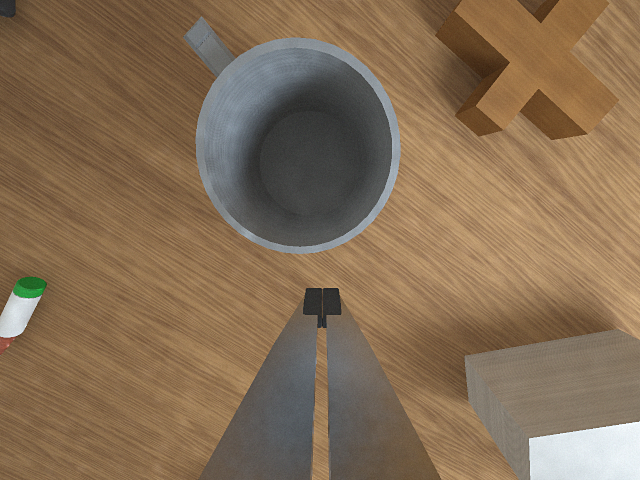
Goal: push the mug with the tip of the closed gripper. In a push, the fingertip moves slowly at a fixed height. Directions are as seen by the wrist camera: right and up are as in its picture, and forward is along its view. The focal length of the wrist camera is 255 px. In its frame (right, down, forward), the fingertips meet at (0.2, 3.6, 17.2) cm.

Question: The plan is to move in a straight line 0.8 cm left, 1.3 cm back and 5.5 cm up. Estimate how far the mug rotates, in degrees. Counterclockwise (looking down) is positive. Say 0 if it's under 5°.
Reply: 0

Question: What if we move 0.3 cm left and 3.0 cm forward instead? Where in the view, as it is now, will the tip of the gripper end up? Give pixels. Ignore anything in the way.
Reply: (318, 285)

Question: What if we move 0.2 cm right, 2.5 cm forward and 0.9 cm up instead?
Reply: (325, 274)

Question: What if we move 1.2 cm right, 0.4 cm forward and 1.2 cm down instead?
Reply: (340, 308)

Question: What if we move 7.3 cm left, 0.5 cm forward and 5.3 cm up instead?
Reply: (217, 215)
